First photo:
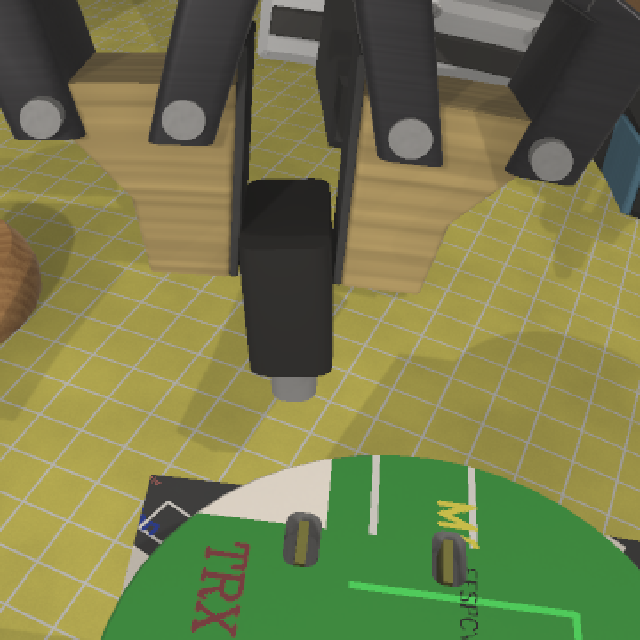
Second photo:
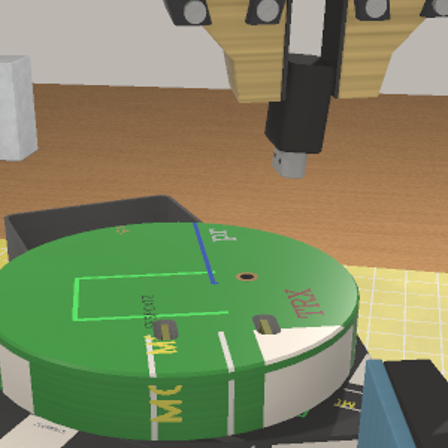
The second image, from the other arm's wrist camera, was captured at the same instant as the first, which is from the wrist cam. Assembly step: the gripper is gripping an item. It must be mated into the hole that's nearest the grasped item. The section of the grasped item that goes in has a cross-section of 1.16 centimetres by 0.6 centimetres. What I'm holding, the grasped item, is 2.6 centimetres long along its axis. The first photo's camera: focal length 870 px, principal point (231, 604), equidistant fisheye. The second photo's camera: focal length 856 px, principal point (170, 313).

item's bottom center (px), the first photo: (295, 373)
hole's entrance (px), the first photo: (302, 538)
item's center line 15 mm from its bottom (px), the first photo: (290, 286)
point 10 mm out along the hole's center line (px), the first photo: (307, 503)
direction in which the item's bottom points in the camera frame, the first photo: [0.09, 0.54, 0.84]
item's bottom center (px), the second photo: (287, 171)
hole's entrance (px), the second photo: (266, 324)
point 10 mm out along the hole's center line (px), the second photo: (267, 288)
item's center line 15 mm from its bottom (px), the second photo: (297, 108)
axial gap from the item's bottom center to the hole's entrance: 40 mm
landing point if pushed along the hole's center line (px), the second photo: (281, 320)
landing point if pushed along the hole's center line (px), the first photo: (277, 543)

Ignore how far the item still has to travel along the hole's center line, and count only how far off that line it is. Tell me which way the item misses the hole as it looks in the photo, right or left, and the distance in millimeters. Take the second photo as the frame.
Right, 4 millimeters

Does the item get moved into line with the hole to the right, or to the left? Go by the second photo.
left

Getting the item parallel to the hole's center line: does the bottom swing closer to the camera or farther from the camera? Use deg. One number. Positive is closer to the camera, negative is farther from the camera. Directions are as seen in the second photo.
-1.2

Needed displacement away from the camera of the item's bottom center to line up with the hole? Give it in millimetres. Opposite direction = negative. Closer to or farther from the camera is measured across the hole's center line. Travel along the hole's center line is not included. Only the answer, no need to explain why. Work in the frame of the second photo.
-2

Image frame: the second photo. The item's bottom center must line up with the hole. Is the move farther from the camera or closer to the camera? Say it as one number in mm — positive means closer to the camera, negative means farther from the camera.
2

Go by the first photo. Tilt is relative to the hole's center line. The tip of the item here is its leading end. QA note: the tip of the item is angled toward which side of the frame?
Right

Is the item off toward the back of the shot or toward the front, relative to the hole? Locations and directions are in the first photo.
Toward the front

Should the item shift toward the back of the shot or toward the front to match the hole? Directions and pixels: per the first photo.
Toward the back
